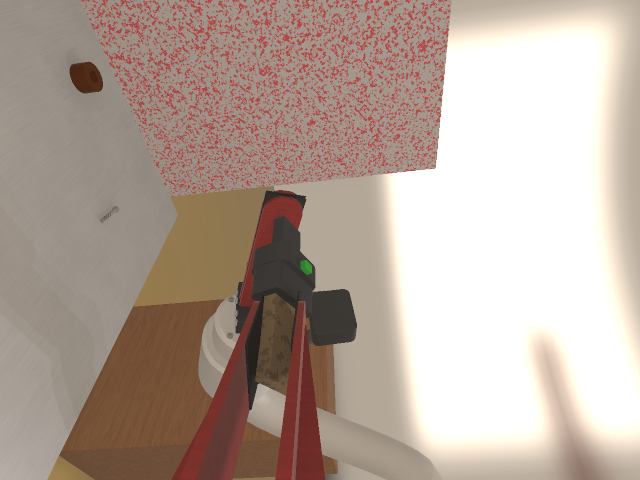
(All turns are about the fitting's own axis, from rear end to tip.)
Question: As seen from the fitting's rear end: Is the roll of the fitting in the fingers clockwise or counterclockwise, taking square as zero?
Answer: counterclockwise
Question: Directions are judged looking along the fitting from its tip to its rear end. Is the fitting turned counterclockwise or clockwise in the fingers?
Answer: clockwise
